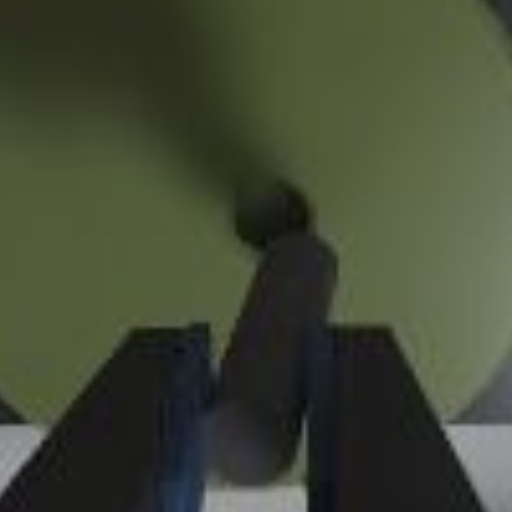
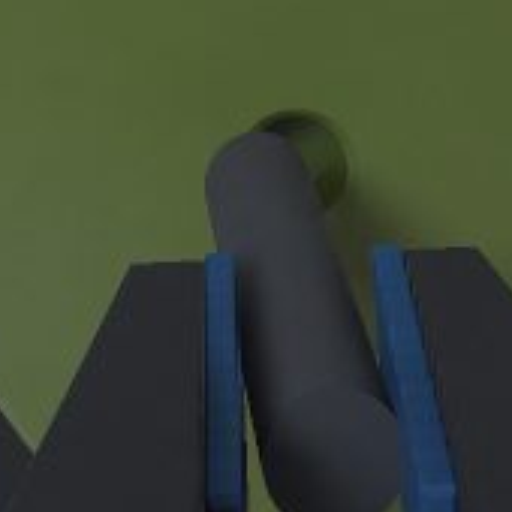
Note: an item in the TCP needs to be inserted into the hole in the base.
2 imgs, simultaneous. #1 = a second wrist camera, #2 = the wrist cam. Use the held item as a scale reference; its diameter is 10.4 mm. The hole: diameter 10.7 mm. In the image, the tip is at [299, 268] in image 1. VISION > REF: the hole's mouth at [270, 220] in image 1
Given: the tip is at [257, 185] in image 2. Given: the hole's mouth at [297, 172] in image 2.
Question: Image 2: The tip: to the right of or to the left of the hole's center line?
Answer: Left

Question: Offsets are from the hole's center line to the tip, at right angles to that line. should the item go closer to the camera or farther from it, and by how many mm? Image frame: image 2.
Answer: farther from the camera, 3 mm

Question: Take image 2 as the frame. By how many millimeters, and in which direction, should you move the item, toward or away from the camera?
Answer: 3 mm away from the camera

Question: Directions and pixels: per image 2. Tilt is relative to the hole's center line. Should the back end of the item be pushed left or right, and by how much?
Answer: Left, 6°

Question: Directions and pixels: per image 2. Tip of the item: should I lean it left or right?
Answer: Right.
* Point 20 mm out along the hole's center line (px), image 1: [261, 285]
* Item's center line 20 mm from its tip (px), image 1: [277, 341]
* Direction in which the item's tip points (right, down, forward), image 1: [0.10, -0.50, 0.86]
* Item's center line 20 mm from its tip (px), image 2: [288, 295]
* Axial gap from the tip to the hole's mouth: 0.009 m
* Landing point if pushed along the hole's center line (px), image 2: [254, 145]
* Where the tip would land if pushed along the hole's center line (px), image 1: [301, 241]
